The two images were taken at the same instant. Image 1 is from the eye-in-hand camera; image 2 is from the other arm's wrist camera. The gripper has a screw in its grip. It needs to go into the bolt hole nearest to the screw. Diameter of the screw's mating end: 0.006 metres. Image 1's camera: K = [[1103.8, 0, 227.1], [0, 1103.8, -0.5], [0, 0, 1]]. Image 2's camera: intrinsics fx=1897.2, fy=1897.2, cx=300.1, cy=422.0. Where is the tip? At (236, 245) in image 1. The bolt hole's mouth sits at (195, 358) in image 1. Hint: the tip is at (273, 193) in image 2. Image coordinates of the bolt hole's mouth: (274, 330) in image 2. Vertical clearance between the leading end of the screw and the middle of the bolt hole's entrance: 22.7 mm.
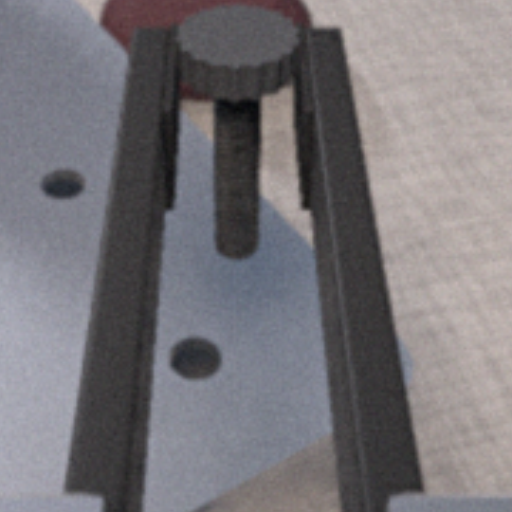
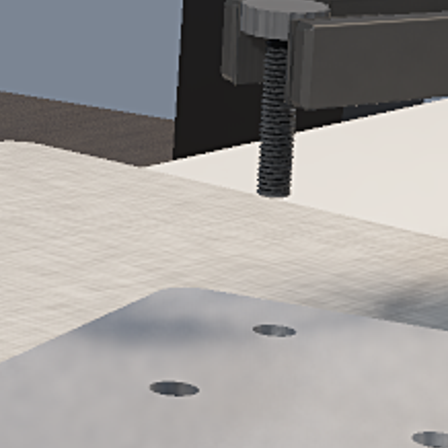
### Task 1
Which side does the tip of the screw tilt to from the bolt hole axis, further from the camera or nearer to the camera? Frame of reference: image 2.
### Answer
Further
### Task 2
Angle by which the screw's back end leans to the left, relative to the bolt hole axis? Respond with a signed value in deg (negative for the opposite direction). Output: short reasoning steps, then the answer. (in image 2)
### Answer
Tip at (273, 193)
30 mm back along its center line: (285, 15)
If it were straight, that would be at (288, 13)
The difference has a component of 3.0 px to the left
At about 6.14 px/mm, that's 3.0 / 6.14 = 0.5 mm
Its back end leans asin(0.5 / 30) = 1° that way, so its tip points to the right
So: 1
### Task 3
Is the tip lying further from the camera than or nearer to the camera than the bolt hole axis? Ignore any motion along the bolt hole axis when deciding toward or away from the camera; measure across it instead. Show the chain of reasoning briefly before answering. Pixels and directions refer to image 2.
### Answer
Image 2: tip at (273, 193), bolt hole at (274, 330)
Image 1: tip at (236, 245), bolt hole at (195, 358)
Let g be the gap along the axis, d the offset away from image 2's camera, and s the offset to the right in image 2
s ≈ -2.1 mm
In image 2 it looks 22.9 mm out along the axis: 0.97 g + 0.26 d = 22.9
In image 1 it looks 4.4 mm across the axis (right is positive): 0.82 d - 0.57 s = 4.4
Solving: g = 22.6 mm, d = 3.9 mm
So: Further
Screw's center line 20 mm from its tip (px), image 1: (237, 118)
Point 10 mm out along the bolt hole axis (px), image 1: (198, 308)
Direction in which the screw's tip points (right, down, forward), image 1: [0.00, 0.88, 0.48]
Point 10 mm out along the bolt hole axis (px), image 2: (279, 273)
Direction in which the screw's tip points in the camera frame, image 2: [-0.07, 0.92, 0.38]
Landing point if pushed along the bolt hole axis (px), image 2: (262, 323)
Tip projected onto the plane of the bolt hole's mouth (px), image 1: (226, 362)
